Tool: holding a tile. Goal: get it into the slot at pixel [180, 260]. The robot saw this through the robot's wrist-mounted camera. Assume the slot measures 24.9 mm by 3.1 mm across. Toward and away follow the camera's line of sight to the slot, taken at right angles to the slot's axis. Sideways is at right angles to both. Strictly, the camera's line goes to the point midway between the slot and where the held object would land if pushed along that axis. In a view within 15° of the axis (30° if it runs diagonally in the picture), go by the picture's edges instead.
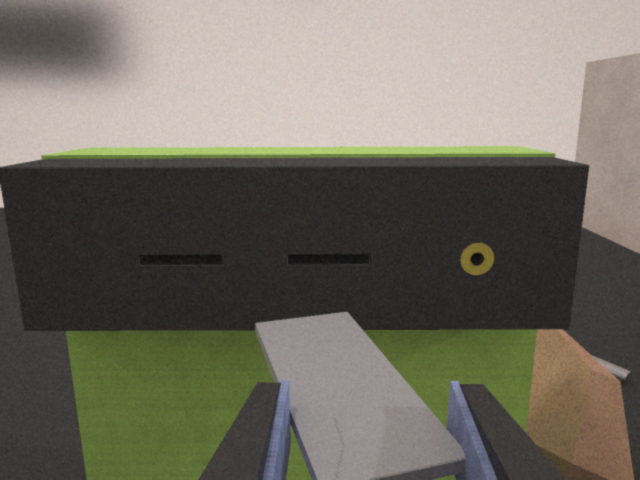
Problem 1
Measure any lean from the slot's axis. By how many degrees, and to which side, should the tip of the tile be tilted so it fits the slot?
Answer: 15° to the right
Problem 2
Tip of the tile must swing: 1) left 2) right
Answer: 2
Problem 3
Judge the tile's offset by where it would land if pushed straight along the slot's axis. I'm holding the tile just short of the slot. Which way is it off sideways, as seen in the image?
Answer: Right.
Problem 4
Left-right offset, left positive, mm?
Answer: -38.1 mm
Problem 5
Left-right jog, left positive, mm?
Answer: 38.1 mm
